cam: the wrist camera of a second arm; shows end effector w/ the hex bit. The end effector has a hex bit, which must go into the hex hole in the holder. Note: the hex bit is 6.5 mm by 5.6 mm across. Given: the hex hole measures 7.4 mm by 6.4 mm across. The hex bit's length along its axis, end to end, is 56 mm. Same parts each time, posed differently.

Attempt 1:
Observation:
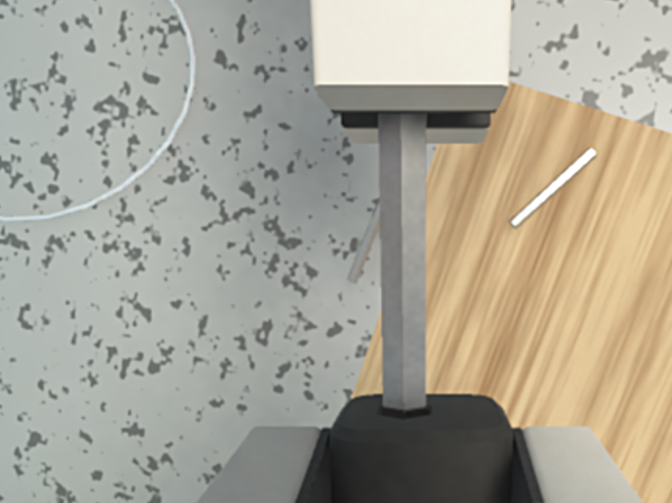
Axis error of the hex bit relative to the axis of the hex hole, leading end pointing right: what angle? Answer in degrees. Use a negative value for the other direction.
0
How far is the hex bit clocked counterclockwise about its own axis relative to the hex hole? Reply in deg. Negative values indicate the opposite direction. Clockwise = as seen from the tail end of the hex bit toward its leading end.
0
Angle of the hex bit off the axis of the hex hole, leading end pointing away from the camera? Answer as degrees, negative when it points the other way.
0
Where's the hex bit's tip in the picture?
(404, 405)
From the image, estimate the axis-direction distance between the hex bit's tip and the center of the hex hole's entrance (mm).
0.6

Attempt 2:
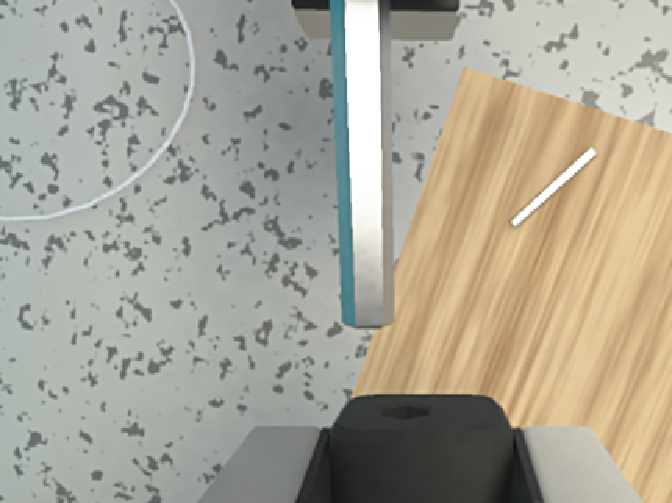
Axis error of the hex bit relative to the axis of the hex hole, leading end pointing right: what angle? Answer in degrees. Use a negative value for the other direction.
0
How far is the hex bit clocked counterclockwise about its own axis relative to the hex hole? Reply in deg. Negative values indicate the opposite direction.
-20
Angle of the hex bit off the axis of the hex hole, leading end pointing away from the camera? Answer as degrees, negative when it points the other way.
+2
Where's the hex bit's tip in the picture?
(368, 325)
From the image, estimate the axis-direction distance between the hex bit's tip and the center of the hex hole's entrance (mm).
12.0

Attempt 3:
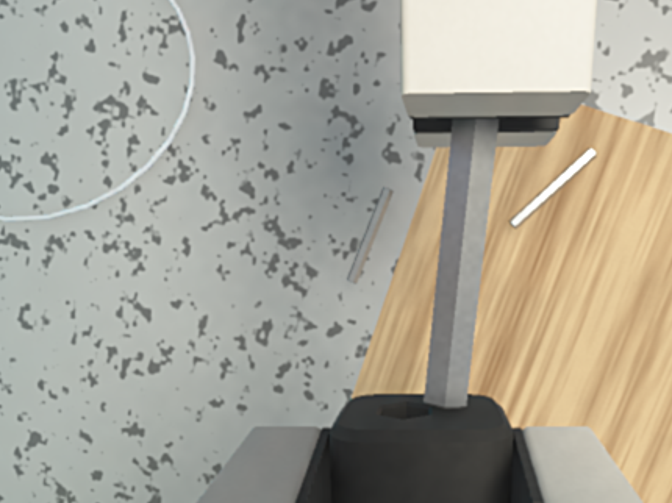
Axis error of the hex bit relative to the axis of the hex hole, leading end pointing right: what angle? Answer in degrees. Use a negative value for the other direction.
-6
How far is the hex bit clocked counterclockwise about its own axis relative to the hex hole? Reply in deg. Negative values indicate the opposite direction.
-3
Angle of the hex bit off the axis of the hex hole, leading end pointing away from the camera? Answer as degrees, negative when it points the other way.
-2
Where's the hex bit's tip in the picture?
(444, 403)
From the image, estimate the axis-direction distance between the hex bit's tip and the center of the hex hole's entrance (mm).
0.8

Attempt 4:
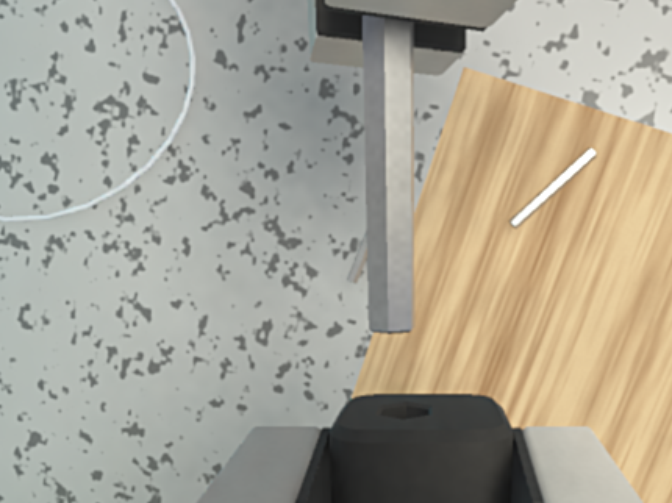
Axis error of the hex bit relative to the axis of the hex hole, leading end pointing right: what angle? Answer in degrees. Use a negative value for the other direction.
0
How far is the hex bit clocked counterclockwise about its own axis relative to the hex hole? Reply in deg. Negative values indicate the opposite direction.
-4
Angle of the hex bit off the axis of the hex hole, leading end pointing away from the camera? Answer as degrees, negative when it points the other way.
0
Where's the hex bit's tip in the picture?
(392, 330)
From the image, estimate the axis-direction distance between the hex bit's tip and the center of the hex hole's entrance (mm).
10.7

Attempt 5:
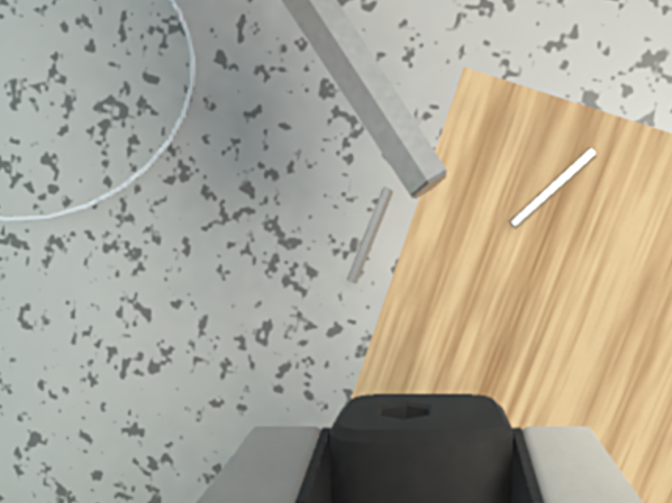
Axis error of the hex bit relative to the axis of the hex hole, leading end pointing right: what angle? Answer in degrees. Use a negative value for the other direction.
+34
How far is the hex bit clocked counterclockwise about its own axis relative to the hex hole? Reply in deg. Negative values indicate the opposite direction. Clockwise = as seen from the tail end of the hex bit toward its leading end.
-3
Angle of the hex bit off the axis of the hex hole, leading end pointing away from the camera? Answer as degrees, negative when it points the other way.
-4
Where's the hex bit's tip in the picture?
(430, 186)
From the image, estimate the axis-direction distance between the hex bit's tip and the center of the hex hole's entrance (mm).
29.2

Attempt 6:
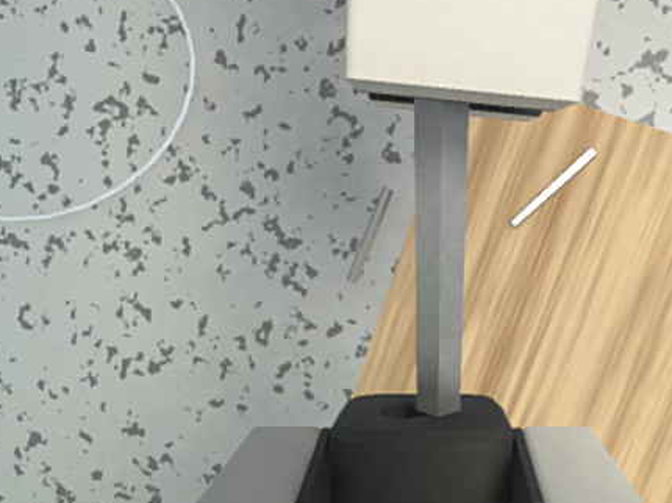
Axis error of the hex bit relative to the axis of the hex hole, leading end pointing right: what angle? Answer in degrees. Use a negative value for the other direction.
0
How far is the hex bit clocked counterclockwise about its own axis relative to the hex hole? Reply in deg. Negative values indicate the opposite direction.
-1
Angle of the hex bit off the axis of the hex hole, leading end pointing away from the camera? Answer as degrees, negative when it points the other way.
+13
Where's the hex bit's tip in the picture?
(438, 406)
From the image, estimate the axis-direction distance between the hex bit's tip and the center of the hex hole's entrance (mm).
0.8

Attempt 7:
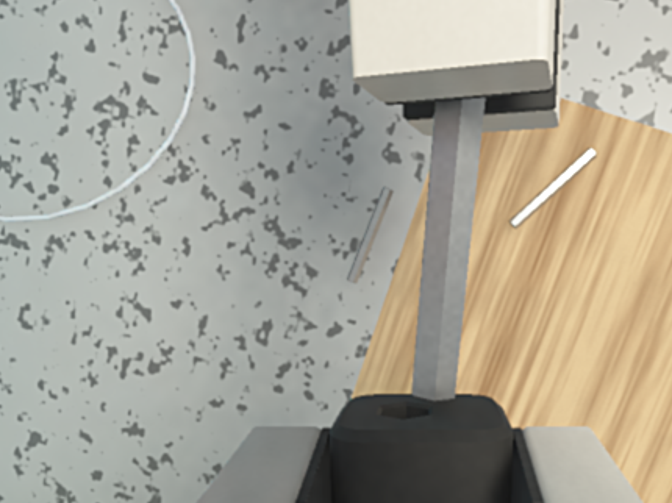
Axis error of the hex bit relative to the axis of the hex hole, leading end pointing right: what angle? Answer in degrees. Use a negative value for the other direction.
-5
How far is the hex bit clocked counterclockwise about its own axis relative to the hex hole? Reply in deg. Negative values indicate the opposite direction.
+3
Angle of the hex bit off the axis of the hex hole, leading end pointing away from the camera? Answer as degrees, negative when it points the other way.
+3
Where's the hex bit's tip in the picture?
(432, 395)
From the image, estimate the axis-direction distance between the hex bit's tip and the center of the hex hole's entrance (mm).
1.9

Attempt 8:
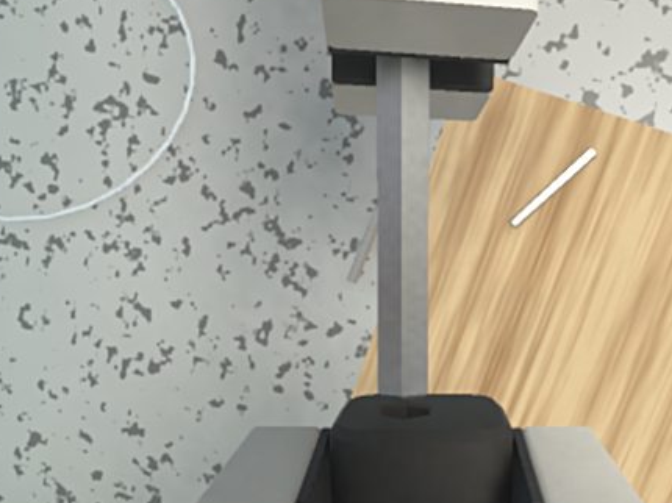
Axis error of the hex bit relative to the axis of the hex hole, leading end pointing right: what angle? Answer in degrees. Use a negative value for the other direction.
0
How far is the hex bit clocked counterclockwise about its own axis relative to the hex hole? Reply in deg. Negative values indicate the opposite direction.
0
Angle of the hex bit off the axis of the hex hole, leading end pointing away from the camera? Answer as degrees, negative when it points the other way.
-6
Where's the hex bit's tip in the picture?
(403, 395)
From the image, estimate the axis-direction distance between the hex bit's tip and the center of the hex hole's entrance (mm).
4.6
